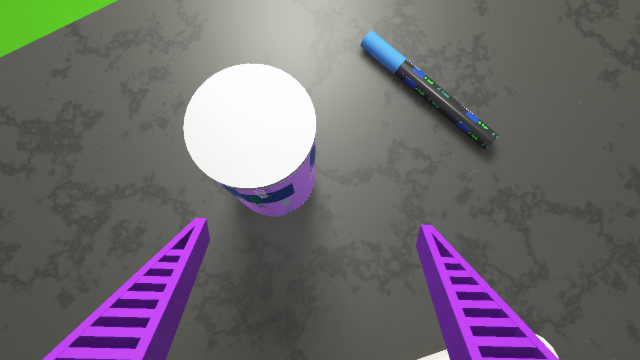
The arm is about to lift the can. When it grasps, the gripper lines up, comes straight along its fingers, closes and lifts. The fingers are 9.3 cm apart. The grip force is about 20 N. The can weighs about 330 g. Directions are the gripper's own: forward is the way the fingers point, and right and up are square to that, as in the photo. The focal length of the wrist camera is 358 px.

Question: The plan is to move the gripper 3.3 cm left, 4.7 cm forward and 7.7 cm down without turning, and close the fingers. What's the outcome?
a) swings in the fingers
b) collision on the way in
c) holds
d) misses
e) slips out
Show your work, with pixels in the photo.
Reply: Open fingertips: (192, 270) and (332, 274)
Their height above the table: 4.4 cm
Way in: clear.
Between the pads: nothing. They close 5.4 cm short of it.
Answer: d
